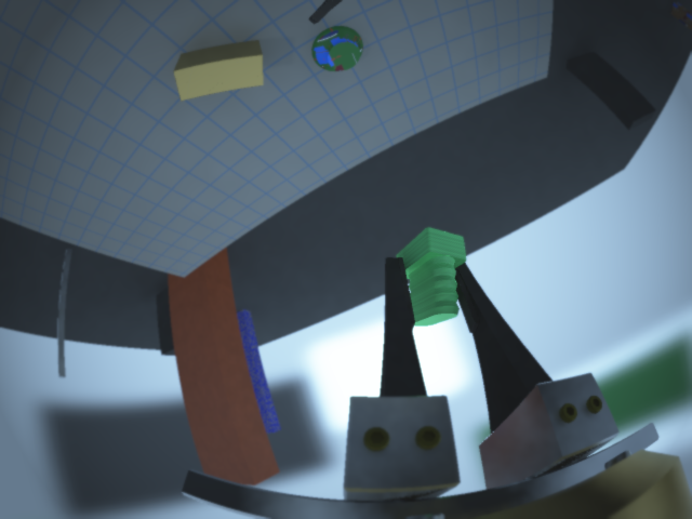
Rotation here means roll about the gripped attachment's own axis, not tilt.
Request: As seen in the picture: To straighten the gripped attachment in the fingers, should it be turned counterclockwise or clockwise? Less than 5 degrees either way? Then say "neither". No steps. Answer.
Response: Counterclockwise

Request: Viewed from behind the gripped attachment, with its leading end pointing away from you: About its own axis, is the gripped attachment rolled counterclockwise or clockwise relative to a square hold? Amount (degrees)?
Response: Clockwise, 19 degrees

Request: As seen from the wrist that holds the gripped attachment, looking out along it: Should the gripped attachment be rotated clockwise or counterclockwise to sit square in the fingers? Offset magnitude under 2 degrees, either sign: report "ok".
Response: Counterclockwise

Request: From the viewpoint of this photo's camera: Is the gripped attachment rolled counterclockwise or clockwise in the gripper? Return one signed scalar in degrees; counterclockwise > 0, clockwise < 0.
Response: -19
